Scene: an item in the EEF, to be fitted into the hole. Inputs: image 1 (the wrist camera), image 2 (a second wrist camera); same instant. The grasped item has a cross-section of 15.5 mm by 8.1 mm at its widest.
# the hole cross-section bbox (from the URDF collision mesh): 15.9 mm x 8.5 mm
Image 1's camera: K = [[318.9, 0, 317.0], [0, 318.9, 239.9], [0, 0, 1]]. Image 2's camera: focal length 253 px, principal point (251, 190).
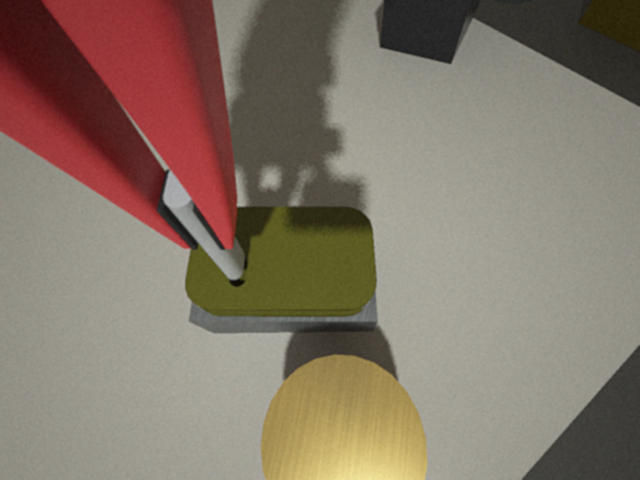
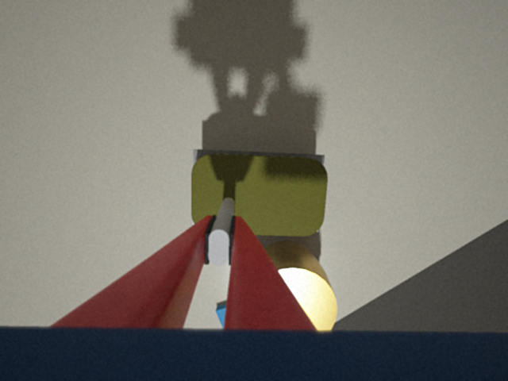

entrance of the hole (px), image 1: (238, 271)
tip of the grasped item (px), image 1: (235, 263)
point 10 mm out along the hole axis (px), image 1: (233, 264)
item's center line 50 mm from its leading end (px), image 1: (199, 211)
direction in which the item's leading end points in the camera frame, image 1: [0.00, 0.41, 0.91]
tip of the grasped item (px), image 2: (228, 209)
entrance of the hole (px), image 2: (228, 208)
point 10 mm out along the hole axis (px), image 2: (227, 212)
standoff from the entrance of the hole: 7.7 mm
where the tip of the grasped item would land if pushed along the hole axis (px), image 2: (228, 207)
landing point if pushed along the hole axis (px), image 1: (238, 269)
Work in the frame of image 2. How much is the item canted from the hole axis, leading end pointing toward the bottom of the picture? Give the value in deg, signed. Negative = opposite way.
0
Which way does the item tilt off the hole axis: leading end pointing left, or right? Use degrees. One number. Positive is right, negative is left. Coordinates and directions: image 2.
0
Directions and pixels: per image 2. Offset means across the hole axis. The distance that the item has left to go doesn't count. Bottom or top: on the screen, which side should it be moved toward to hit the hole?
bottom
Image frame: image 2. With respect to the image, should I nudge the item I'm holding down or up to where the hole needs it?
down
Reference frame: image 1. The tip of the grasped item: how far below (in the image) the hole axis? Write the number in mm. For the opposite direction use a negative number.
-1.0
